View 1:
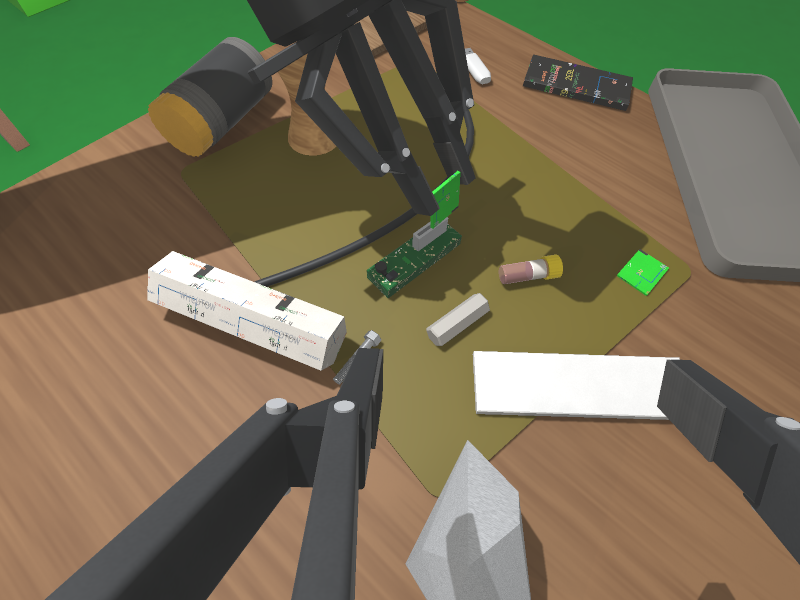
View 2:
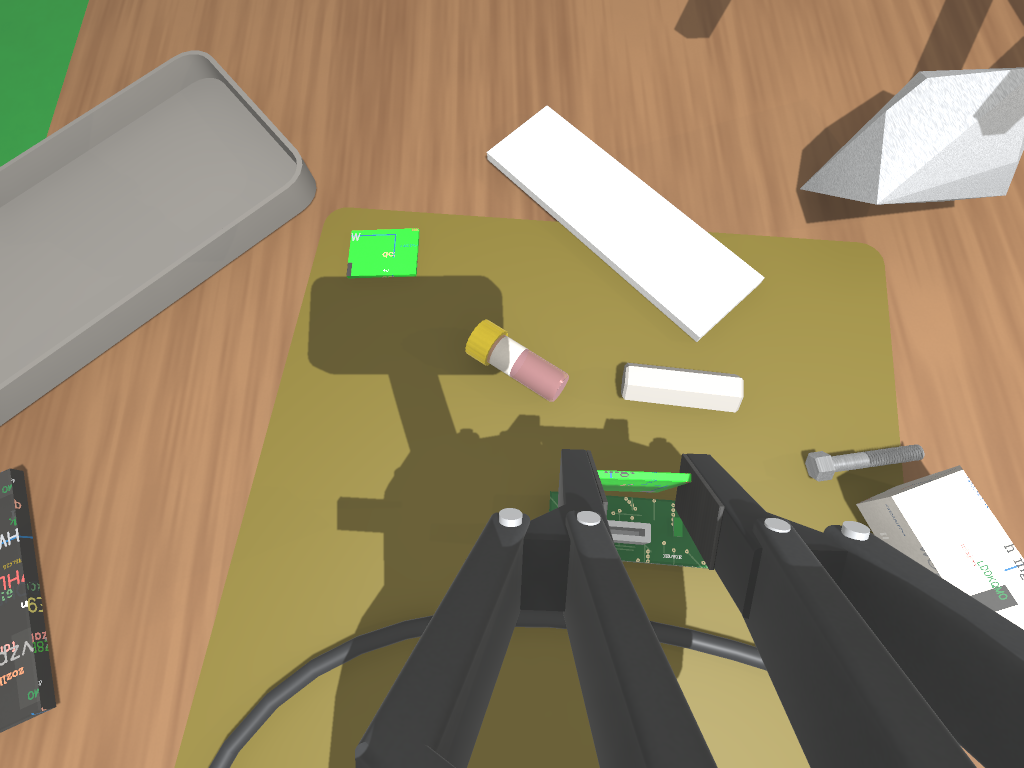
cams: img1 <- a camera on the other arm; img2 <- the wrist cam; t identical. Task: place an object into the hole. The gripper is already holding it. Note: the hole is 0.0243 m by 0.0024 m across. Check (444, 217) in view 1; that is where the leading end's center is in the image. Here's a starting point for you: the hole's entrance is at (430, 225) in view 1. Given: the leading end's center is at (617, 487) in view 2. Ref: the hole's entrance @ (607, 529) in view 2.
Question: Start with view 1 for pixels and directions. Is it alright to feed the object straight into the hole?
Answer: No. Tilt the object's tail end 5° right and 2° to the far side, pivoting on its leading end. Turn it 3° clockwise, as seen from its tail end. Shift the object 8.2 mm left and 7.6 mm to the far side. Then guide it straight in.
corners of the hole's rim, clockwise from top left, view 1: (416, 234), (442, 215), (444, 218), (419, 236)
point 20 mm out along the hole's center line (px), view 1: (433, 206)
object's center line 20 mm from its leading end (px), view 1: (445, 196)
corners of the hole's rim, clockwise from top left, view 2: (571, 523), (644, 529), (644, 536), (570, 530)
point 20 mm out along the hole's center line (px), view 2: (614, 524)
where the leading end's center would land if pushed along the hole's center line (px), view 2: (610, 496)
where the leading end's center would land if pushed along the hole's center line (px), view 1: (441, 236)
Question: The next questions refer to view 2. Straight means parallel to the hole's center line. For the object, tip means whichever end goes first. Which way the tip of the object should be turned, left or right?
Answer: It should be turned to the right.
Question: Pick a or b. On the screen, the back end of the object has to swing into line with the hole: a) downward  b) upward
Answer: b
